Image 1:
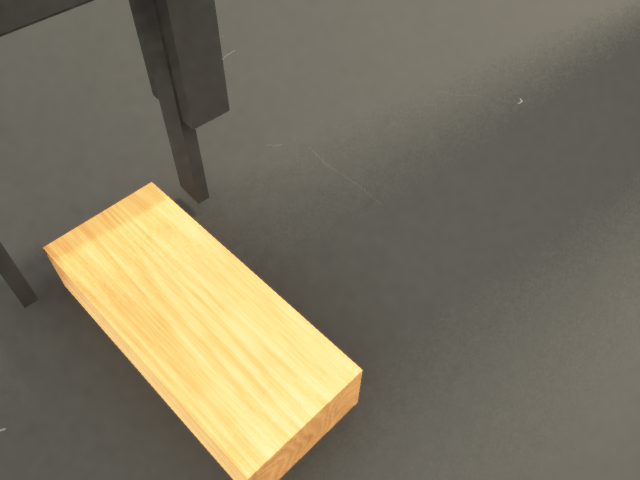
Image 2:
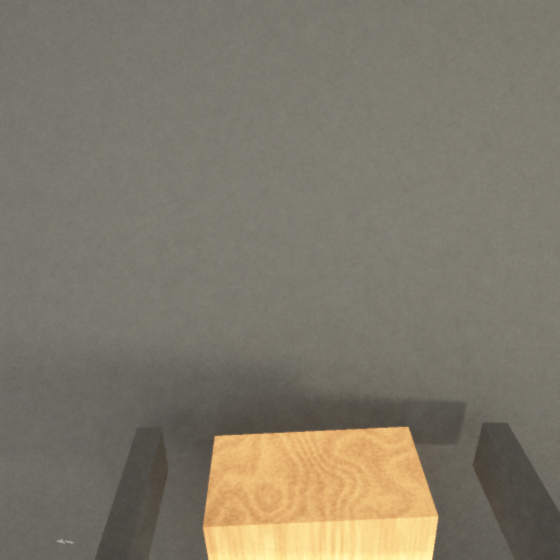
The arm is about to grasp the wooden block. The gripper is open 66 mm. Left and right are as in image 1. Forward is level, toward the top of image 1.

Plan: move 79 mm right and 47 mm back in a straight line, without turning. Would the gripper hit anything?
Yes
